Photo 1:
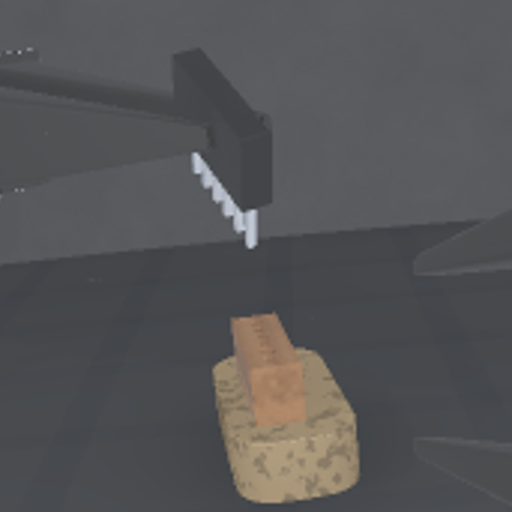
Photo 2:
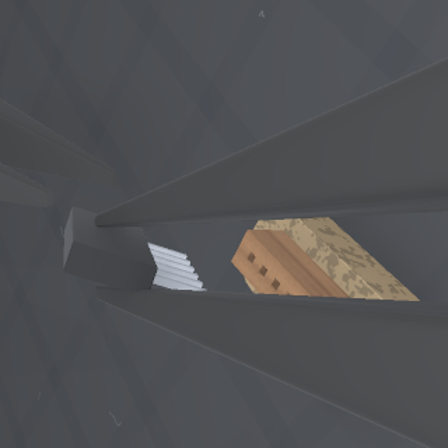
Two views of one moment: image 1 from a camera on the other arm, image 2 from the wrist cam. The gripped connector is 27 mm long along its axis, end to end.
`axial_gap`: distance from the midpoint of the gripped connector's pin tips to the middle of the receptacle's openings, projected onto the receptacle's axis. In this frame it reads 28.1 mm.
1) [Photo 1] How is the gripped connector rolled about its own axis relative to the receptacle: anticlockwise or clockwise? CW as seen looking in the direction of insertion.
Anticlockwise

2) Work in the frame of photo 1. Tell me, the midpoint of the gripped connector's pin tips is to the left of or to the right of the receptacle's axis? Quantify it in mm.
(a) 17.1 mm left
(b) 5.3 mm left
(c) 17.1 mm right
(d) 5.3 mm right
b

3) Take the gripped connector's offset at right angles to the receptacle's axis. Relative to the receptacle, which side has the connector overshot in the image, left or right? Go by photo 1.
Left

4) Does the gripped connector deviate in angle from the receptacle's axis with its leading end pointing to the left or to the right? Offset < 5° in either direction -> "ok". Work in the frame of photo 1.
ok

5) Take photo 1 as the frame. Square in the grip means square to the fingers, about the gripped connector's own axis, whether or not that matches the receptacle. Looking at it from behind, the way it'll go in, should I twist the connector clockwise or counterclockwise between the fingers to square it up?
counterclockwise

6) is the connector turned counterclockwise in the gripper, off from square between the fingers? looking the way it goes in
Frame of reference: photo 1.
no

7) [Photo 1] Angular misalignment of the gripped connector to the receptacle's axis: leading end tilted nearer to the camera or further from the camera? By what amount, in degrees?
29° further

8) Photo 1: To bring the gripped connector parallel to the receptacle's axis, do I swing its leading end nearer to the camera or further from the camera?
Nearer

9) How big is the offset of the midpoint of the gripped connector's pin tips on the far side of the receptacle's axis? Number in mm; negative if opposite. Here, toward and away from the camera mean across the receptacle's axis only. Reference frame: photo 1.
-0.4
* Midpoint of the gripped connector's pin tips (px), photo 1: (223, 206)
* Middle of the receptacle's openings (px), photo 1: (263, 339)
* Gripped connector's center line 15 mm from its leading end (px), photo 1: (220, 144)
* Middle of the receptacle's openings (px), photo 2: (281, 291)
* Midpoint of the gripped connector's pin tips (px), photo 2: (194, 274)
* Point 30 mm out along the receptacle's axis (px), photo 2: (177, 294)
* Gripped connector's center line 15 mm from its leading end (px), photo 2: (125, 253)
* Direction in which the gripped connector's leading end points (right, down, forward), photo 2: [0.95, 0.29, 0.14]
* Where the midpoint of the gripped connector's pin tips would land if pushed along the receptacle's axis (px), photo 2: (291, 273)
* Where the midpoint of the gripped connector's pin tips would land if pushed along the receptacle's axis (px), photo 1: (237, 342)
